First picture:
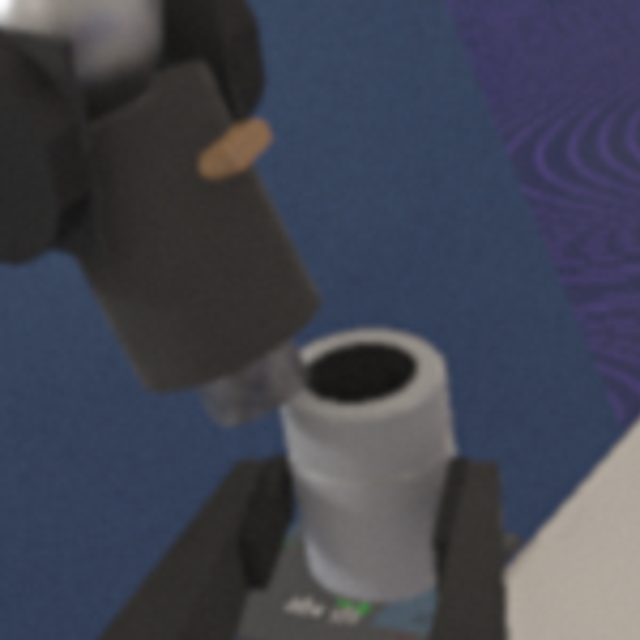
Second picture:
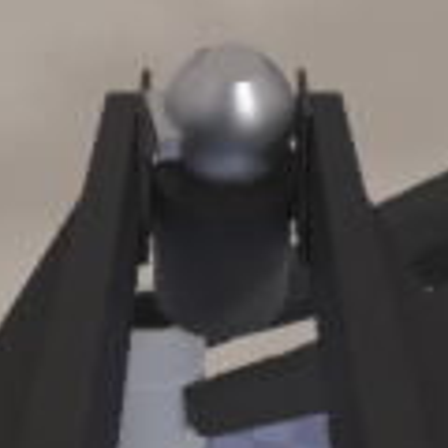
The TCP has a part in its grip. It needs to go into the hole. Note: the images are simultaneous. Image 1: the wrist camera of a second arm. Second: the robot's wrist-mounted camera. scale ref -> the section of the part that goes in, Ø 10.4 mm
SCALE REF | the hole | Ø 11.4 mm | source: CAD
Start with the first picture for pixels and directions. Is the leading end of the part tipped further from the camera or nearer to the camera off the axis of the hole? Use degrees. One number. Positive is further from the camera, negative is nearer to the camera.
-12
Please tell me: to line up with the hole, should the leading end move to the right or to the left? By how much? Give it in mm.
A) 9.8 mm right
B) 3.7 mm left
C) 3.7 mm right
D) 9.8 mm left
A
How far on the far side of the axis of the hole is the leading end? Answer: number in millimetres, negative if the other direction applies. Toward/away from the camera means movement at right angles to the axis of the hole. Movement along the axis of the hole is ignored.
-5.1
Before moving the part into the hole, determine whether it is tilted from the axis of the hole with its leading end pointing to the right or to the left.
Right
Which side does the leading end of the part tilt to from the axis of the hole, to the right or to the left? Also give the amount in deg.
Right, 18°
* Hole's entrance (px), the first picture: (360, 372)
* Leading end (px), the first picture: (262, 397)
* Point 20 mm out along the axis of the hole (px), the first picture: (335, 193)
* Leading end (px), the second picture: (218, 314)
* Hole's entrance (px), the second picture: (150, 310)
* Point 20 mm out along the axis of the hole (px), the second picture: (147, 189)
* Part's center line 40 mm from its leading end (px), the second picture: (229, 117)
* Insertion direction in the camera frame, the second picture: [0.00, 0.92, 0.38]
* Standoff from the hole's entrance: 2.0 mm
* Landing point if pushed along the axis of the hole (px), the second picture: (218, 325)
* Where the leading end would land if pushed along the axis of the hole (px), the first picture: (265, 414)
